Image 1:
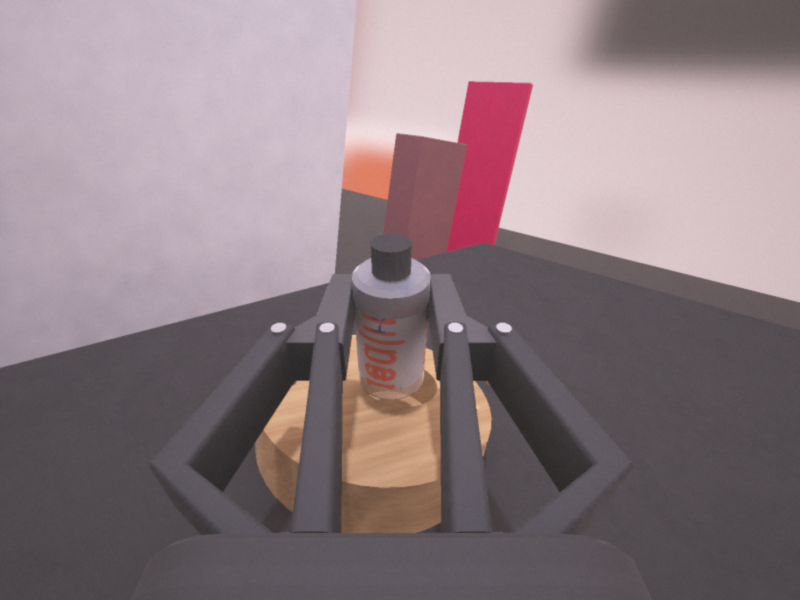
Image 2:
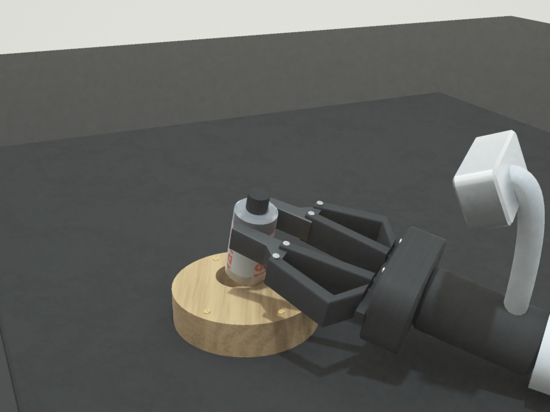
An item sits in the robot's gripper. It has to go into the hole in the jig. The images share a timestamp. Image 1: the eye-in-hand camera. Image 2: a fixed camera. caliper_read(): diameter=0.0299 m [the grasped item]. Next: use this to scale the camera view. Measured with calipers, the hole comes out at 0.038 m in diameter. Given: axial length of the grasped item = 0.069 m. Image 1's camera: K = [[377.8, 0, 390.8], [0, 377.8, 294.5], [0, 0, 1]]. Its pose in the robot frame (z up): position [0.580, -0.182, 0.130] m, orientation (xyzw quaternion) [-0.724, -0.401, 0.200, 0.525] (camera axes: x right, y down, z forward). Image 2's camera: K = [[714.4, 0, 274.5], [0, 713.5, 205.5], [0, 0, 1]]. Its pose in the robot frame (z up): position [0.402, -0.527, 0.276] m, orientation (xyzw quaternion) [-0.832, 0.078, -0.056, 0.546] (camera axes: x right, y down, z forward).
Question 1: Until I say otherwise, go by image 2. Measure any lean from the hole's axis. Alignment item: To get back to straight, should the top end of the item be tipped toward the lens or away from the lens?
The top end should be tipped 13° away from the lens.
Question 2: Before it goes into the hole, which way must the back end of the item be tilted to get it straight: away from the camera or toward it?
The back end must be tilted 13° away from the camera.
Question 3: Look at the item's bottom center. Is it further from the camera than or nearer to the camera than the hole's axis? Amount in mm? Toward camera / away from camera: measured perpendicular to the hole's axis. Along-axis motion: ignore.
6.4 mm nearer
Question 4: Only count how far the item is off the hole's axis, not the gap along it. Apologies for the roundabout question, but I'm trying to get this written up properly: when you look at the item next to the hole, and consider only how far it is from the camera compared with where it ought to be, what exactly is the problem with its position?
It's too close to the camera
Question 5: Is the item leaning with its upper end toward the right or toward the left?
Its upper end is leaning toward the right.
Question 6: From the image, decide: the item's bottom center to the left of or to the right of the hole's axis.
right
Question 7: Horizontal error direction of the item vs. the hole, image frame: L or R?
R
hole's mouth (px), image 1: (398, 381)
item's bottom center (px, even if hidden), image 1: (391, 377)
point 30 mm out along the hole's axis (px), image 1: (407, 325)
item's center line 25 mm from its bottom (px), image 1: (391, 336)
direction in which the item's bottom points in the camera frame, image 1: [0.00, 0.82, 0.57]
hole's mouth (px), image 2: (241, 275)
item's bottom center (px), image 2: (245, 272)
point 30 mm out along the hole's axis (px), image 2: (241, 237)
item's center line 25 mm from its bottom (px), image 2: (250, 245)
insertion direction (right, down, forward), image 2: [-0.01, 0.92, 0.40]
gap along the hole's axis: 5.4 mm
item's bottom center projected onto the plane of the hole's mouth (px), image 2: (245, 279)
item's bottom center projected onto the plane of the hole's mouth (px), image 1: (389, 387)
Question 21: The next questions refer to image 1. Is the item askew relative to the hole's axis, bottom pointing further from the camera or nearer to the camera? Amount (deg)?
14° further
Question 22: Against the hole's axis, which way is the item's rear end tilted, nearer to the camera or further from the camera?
nearer
